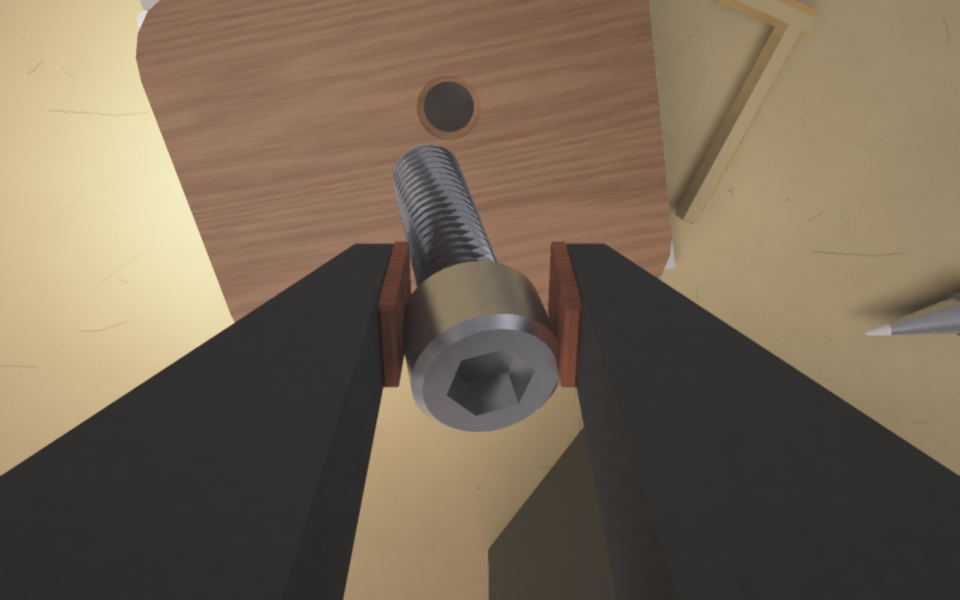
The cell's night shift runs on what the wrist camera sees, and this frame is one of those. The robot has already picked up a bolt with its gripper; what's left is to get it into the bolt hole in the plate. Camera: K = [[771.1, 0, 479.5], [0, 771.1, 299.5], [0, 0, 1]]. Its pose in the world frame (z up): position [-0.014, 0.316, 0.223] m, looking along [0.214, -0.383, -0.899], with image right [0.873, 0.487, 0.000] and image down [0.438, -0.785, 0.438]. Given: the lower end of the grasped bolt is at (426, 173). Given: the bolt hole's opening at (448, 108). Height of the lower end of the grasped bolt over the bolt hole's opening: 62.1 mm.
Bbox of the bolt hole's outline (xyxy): [423, 82, 474, 133]
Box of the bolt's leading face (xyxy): [392, 143, 459, 203]
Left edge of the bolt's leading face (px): (392, 177)
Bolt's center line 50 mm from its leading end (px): (485, 365)
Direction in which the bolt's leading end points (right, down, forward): [-0.20, -0.59, 0.78]
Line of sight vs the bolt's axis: 28.4°
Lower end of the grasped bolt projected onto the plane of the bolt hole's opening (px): (442, 99)
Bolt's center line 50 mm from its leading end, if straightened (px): (398, 302)
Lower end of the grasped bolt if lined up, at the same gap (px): (435, 185)
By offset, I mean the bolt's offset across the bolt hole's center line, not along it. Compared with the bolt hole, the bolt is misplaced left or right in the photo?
Left
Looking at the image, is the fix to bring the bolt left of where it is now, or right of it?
The fix is to bring it right.
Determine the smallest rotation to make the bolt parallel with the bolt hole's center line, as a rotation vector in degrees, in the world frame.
[-4, -15, 0]
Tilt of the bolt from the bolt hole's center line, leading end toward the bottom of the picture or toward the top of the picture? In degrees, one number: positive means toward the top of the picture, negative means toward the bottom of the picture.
+10.7
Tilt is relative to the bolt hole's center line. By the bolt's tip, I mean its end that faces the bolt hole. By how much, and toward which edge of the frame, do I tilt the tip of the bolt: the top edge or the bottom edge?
10.7° toward the bottom edge
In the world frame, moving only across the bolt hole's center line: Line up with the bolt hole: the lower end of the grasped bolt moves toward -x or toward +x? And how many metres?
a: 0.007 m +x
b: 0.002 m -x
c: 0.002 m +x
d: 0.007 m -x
c
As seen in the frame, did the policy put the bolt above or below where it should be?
Above
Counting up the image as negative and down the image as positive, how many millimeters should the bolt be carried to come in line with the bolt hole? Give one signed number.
+2 mm
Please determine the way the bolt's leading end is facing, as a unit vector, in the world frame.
[-0.26, 0.07, -0.96]
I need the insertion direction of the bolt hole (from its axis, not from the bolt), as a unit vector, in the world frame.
[0.00, 0.00, -1.00]
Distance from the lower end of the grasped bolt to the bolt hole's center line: 0.003 m
